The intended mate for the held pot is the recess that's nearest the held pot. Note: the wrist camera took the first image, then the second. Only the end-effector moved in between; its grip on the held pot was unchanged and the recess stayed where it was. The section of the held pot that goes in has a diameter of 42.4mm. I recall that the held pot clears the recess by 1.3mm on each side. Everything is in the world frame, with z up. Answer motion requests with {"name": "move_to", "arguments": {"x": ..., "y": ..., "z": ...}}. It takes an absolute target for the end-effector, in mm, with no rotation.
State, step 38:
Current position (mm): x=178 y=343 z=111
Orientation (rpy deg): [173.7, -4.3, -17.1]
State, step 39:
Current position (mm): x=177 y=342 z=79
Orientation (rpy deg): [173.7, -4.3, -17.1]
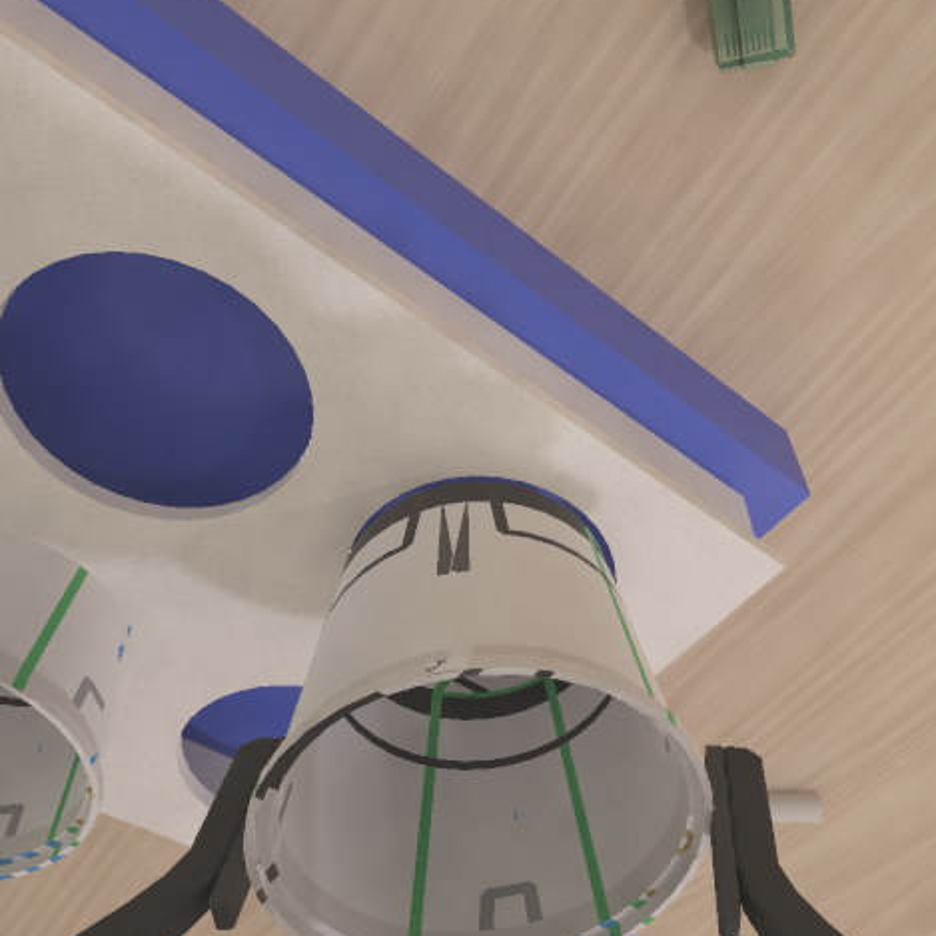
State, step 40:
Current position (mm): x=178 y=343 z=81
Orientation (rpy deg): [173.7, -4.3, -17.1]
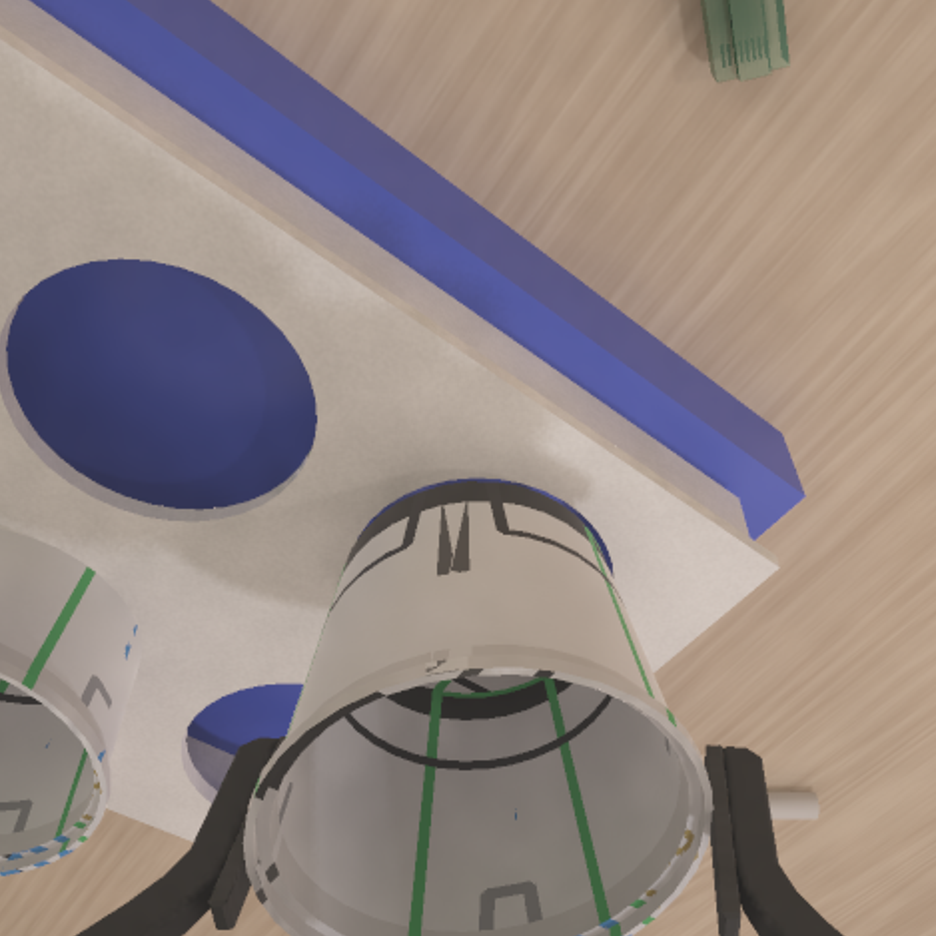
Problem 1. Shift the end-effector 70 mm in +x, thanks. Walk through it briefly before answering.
Now at x=178 y=343 z=81
Move by x=70 y=0 z=0
x: 178 + 70 = 248
y: 343 + 0 = 343
z: 81 + 0 = 81
Answer: {"name": "move_to", "arguments": {"x": 248, "y": 343, "z": 81}}
